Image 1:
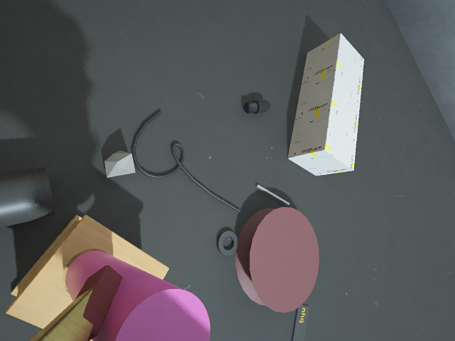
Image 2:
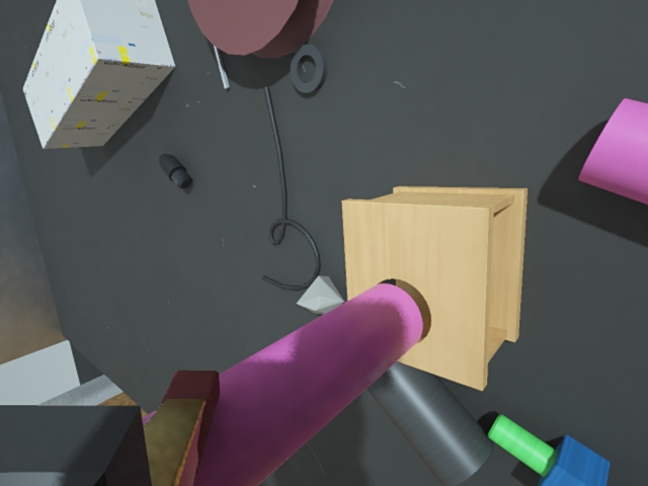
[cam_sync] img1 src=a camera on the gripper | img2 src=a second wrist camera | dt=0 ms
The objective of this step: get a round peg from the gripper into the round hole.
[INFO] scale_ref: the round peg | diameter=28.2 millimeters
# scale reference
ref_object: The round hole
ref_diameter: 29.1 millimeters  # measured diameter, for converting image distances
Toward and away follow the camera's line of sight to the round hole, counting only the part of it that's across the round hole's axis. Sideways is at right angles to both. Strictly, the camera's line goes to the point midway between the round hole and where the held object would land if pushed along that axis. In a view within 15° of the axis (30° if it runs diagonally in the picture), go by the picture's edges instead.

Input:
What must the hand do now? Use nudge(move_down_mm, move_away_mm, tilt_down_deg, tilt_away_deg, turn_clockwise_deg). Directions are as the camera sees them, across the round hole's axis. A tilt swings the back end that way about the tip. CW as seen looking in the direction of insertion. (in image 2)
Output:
nudge(0.3, 0.2, 0, 0, 0)

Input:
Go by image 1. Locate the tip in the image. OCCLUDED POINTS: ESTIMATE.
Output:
[92, 275]

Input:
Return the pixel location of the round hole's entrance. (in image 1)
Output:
[90, 273]

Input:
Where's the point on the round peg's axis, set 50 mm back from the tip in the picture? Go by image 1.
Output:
[112, 294]

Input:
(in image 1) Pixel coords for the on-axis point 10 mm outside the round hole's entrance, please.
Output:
[93, 275]

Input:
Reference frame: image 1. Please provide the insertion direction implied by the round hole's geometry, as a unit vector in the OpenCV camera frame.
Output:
[-0.58, 0.14, 0.80]

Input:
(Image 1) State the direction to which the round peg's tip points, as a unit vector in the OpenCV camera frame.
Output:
[-0.58, 0.14, 0.80]

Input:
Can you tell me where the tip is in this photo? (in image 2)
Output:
[390, 317]

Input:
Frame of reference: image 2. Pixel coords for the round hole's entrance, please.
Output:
[398, 312]

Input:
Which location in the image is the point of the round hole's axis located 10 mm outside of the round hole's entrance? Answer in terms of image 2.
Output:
[386, 321]

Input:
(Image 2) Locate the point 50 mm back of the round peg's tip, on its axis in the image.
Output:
[305, 377]

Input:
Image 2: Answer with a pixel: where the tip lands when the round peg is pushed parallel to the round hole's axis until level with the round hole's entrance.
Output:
[398, 311]

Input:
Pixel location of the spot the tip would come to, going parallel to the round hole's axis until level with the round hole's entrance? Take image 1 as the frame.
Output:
[90, 273]
